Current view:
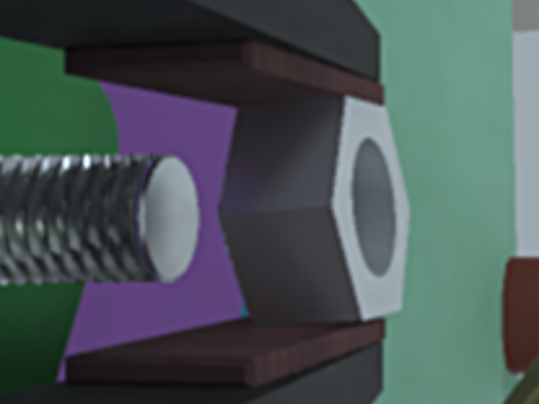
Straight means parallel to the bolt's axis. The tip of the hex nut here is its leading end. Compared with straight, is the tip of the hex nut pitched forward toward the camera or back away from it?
The tip is pitched back away from the camera.
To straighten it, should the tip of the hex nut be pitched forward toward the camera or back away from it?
The tip should be pitched forward toward the camera.
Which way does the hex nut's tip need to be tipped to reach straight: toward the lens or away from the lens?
Toward the lens, by 2°.
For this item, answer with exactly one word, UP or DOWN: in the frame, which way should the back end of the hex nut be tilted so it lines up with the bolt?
DOWN
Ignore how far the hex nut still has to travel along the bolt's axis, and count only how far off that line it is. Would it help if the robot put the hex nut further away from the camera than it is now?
No
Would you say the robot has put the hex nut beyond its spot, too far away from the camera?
Yes
